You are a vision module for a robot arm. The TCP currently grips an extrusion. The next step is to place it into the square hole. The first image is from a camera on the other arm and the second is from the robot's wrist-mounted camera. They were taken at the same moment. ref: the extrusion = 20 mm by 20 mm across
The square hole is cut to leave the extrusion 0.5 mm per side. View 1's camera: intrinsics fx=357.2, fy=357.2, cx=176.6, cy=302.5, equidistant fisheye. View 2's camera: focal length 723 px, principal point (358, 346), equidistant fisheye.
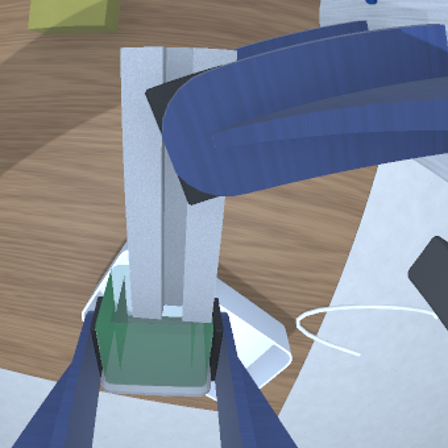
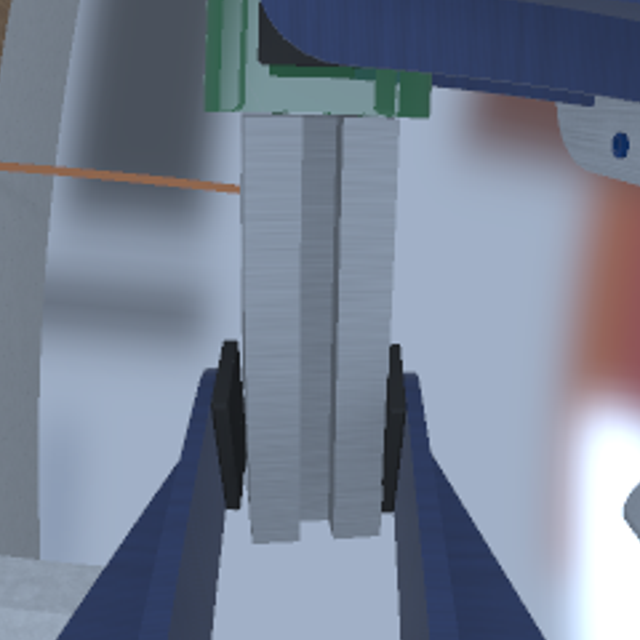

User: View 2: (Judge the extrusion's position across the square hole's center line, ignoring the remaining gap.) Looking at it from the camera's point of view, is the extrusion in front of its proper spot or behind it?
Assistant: front
